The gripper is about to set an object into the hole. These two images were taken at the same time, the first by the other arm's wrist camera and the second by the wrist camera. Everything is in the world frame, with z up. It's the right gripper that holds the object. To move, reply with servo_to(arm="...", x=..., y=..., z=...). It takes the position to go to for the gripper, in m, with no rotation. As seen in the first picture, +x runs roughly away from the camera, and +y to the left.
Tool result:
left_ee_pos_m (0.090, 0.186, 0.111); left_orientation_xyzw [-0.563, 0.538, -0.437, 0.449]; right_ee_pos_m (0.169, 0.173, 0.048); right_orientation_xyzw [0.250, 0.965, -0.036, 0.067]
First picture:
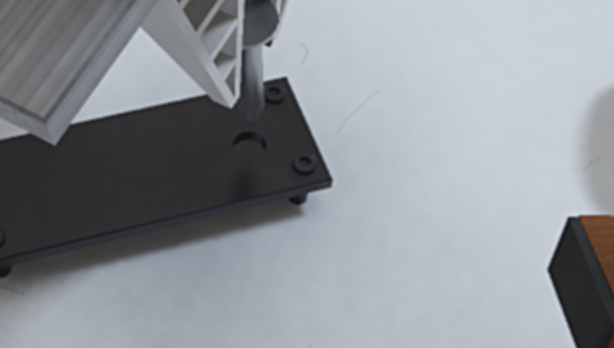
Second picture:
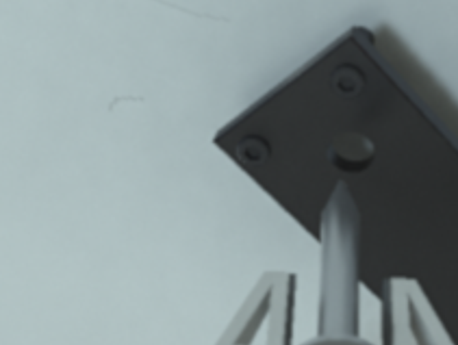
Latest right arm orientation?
[0.250, 0.965, -0.036, 0.067]
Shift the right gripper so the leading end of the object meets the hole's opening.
servo_to(arm="right", x=0.169, y=0.173, z=0.039)
